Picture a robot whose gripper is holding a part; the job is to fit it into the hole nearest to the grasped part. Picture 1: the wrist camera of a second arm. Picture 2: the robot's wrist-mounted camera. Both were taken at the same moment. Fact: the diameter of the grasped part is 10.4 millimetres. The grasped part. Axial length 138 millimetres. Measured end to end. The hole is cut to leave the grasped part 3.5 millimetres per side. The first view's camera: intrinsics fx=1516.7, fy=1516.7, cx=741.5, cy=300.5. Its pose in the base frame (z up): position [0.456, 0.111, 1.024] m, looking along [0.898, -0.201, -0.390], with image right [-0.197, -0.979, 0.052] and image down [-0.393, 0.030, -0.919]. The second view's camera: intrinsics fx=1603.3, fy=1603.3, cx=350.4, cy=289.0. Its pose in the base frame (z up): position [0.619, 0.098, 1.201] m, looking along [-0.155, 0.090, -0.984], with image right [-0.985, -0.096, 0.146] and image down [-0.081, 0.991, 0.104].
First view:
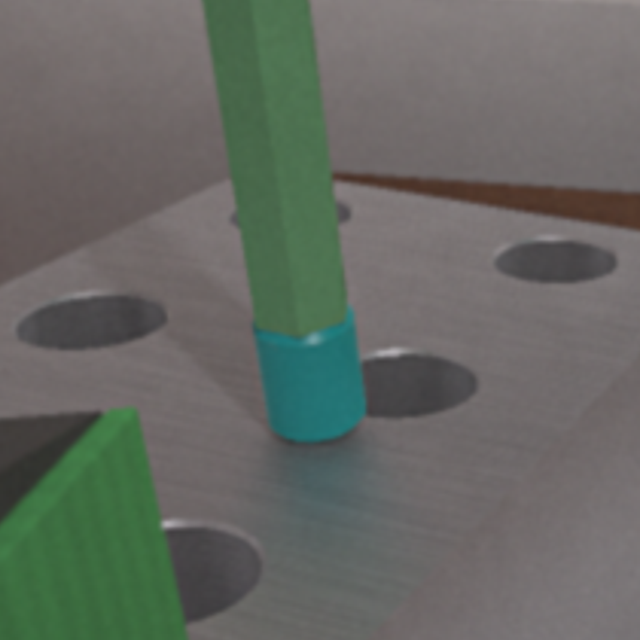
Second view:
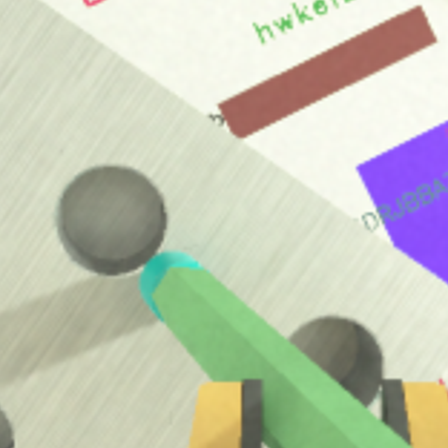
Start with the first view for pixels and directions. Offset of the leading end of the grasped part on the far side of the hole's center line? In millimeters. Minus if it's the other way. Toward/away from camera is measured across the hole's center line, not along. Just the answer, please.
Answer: -10

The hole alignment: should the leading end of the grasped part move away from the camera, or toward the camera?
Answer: Away

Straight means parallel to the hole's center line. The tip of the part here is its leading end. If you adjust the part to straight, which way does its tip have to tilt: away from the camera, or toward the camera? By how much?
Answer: Toward the camera, 7 degrees

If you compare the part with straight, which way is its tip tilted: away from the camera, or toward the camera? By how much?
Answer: Away from the camera, 7 degrees

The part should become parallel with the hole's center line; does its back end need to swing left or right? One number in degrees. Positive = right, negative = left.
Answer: 3

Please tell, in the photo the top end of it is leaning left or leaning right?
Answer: left

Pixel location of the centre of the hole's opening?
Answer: [401, 381]

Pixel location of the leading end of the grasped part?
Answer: [318, 419]

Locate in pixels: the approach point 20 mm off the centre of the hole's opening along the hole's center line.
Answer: [395, 220]

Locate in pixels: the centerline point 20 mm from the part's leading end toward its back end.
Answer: [294, 259]

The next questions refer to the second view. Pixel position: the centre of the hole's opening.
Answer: [111, 221]

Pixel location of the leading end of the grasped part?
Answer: [170, 282]

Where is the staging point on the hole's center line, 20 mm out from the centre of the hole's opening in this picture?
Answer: [111, 229]

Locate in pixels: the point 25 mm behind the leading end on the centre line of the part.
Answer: [198, 310]

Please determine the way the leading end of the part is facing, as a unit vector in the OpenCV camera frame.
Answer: [-0.27, -0.17, 0.95]

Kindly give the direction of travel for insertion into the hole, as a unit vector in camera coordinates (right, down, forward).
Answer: [-0.15, -0.10, 0.98]

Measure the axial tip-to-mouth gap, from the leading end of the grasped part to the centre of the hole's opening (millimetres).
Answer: 1 mm

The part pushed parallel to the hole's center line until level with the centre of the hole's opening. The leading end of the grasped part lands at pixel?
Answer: [170, 281]

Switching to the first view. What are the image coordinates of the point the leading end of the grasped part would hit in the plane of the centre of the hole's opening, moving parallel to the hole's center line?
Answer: [318, 425]
